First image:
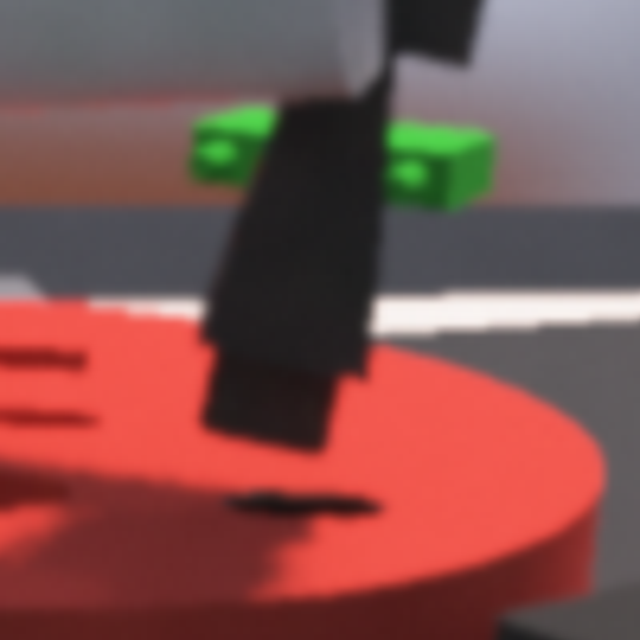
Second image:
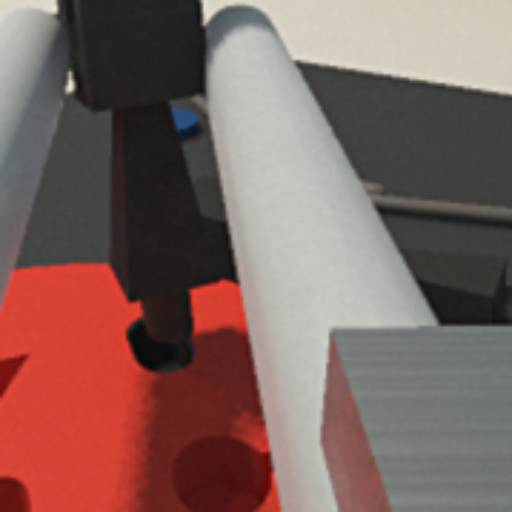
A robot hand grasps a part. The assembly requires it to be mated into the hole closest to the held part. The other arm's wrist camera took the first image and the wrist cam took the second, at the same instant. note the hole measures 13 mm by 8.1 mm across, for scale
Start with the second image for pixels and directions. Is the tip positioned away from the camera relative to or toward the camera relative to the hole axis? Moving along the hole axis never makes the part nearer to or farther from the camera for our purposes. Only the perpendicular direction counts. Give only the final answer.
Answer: toward

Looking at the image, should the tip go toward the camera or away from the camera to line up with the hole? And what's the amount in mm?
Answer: away, 4 mm

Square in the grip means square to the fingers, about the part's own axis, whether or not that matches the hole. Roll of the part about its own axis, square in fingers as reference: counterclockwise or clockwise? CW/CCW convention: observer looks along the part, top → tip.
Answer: counterclockwise

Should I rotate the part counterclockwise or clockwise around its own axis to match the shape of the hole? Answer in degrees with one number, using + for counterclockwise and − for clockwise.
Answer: 1

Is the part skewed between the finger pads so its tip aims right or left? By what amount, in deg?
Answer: right, 6°

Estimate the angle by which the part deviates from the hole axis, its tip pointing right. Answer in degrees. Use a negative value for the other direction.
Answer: 4

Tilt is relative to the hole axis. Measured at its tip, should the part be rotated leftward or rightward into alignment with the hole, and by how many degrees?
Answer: Leftward, 4°

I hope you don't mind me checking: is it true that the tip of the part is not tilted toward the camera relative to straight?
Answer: No
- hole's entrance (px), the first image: (305, 503)
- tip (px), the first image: (261, 440)
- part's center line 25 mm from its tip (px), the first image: (326, 148)
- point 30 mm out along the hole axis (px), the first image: (327, 150)
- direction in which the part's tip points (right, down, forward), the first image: [-0.22, 0.95, 0.23]
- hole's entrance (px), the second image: (159, 341)
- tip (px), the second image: (168, 325)
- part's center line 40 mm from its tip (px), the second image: (133, 53)
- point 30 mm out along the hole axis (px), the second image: (150, 157)
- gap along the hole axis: 5 mm
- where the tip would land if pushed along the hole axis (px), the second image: (169, 358)
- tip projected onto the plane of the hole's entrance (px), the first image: (257, 502)
